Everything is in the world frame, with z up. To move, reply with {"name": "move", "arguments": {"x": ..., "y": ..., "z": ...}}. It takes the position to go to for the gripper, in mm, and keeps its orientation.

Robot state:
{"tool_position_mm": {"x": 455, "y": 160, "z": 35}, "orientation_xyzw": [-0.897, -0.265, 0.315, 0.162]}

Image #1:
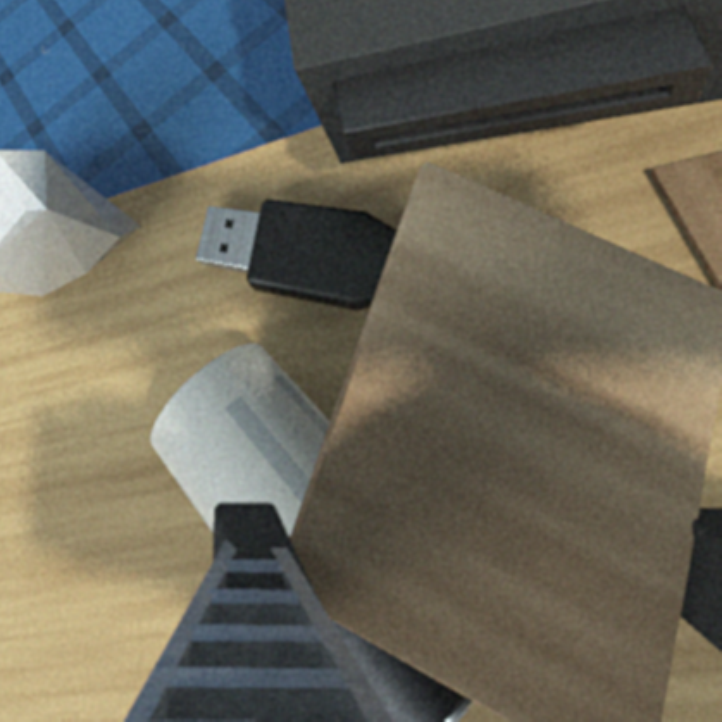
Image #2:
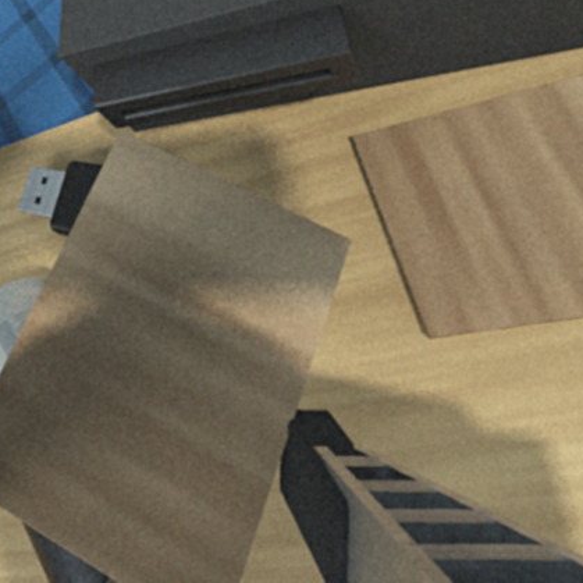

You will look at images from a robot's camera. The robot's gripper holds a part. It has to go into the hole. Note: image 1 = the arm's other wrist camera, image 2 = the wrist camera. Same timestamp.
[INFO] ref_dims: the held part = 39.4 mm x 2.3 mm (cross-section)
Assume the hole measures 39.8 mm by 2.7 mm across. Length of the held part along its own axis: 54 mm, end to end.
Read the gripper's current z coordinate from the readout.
35
